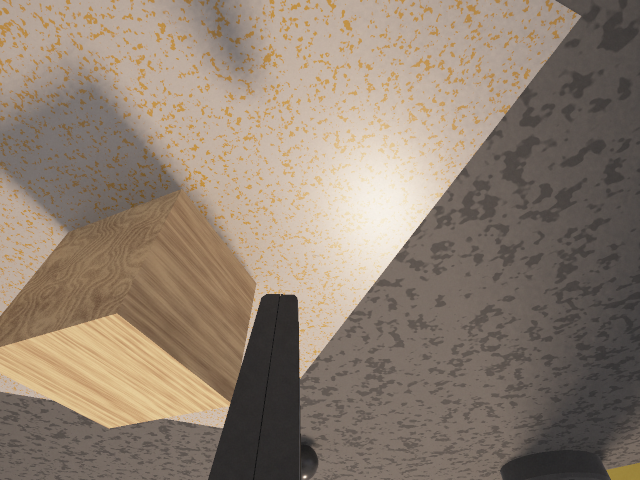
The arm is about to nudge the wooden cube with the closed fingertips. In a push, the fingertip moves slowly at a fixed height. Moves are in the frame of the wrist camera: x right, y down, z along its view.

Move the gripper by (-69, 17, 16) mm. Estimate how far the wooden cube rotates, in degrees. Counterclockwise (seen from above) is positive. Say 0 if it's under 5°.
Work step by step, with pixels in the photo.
The push goes from (281, 301) to (69, 344).
In the photo, it goes mostly left.
The center of mass is at (144, 311). Projected to the push's height, it's at (118, 369).
The push's line passes above the center of mass.
Pushing left, above the center of mass, turns it counterclockwise.
Answer: 35

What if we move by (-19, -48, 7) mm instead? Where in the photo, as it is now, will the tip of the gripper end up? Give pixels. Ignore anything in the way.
(218, 136)
